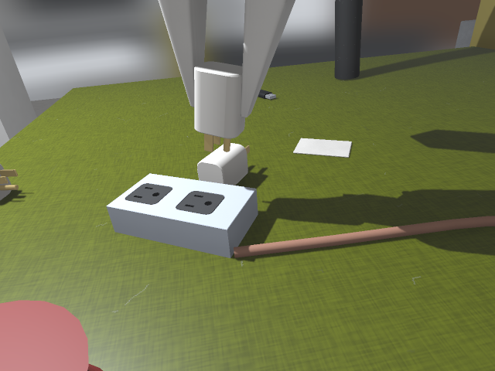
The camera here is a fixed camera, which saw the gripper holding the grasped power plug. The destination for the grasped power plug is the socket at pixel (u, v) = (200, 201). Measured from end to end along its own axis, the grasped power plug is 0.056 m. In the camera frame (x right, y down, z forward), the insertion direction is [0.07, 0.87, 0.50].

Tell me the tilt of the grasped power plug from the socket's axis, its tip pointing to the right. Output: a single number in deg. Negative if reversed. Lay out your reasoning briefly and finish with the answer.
Tip at (219, 149)
50 mm back along its center line: (221, 78)
If it were straight, that would be at (210, 76)
The difference has a component of 10.7 px to the right
At about 1.58 px/mm, that's 10.7 / 1.58 = 6.8 mm
Its rear end leans asin(6.8 / 50) = 8° that way, so its tip points to the left
Answer: -8
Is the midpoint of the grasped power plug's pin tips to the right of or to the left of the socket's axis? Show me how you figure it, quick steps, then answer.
Tip at (219, 149), socket at (200, 201)
Gap along the axis ≈ 26.5 mm
Pushed straight in, it lands at (222, 181)
Its miss has a component of 24.8 px to the right
Scale that way ≈ 1.4 px/mm
Offset = 24.8 / 1.4 = 17.7 mm
Answer: Right
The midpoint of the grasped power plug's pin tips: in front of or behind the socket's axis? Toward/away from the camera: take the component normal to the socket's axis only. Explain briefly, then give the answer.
Tip at (219, 149), socket at (200, 201)
Gap along the axis ≈ 26.5 mm
Pushed straight in, it lands at (222, 181)
Its miss has a component of 17.2 px away from the viewer
Scale that way ≈ 0.7 px/mm
Offset = 17.2 / 0.7 = 24.6 mm
Answer: Behind
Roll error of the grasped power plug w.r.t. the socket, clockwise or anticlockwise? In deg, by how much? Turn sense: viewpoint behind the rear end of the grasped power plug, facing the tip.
3° anticlockwise
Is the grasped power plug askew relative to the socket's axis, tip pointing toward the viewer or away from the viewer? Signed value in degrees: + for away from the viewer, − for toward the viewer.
+5
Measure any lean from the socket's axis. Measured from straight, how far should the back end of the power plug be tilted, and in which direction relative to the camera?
5°, away from the camera
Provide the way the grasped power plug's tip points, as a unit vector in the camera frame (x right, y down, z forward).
[-0.08, 0.83, 0.55]
